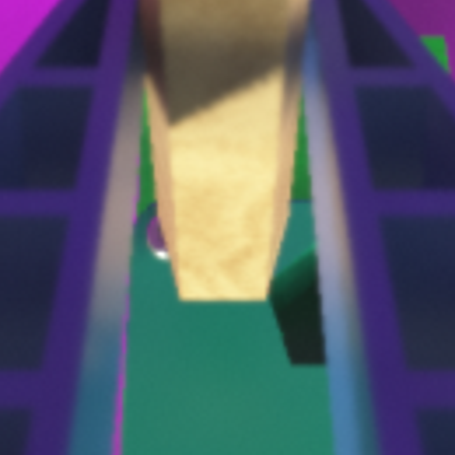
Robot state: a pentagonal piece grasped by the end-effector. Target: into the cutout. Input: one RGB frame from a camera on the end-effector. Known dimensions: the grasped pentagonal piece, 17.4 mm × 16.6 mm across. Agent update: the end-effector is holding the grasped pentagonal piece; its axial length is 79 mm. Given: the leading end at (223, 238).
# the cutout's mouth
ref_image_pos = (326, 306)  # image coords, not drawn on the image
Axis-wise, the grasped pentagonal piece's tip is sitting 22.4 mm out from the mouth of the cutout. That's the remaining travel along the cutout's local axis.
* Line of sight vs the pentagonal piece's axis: 20°
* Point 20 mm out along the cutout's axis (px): (336, 265)
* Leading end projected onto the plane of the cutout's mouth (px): (223, 286)
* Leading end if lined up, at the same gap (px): (337, 260)
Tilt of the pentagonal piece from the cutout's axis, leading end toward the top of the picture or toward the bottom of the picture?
Down
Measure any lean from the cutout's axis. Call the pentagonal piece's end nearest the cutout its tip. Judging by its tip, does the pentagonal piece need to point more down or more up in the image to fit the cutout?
up
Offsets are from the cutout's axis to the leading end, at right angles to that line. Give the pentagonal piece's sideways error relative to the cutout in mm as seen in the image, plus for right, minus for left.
-15.1 mm
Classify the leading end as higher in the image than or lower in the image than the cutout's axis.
Higher
